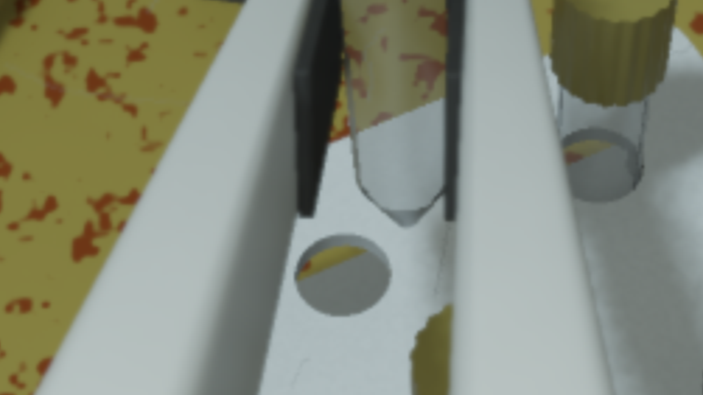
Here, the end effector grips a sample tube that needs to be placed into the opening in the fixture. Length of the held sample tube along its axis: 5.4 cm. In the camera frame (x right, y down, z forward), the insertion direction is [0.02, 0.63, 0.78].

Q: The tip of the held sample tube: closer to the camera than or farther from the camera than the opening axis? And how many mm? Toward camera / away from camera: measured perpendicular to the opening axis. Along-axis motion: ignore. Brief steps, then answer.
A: Tip at [406, 218], opening at [343, 274]
Gap along the axis ≈ 10.8 mm
Pushed straight in, it lands at [409, 277]
Its miss has a component of 7.9 px closer to the camera
Scale that way ≈ 8.33 px/mm
Offset = 7.9 / 8.33 = 0.9 mm
Answer: closer, 0.9 mm
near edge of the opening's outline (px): [345, 316]
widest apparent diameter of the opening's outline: 97 px
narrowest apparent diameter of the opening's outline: 82 px
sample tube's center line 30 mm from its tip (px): [395, 21]
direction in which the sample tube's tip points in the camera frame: [0.02, 0.62, 0.79]
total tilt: 1°
